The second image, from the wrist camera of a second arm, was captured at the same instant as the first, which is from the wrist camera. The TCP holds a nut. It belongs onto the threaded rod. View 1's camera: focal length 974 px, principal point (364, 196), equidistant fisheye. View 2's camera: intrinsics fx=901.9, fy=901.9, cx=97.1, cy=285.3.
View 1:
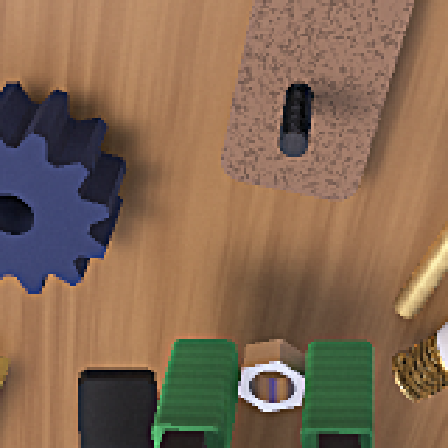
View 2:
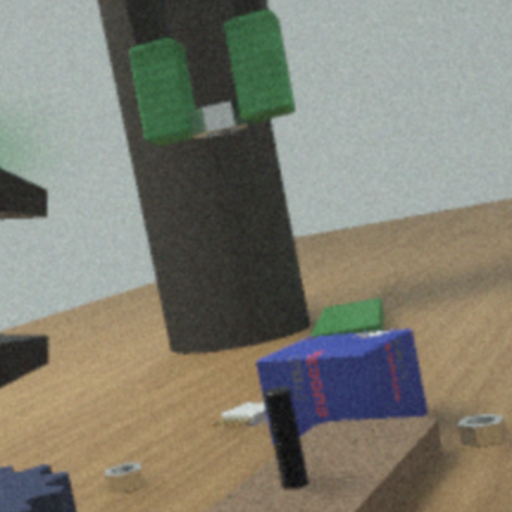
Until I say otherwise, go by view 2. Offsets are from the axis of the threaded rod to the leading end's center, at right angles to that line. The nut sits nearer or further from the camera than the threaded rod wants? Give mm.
Nearer, 4.7 mm.
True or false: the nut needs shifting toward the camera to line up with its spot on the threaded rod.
False
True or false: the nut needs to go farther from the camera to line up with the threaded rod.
True
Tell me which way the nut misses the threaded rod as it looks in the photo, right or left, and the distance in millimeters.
Left, 0.9 millimeters
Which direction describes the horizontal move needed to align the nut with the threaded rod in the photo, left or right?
Right
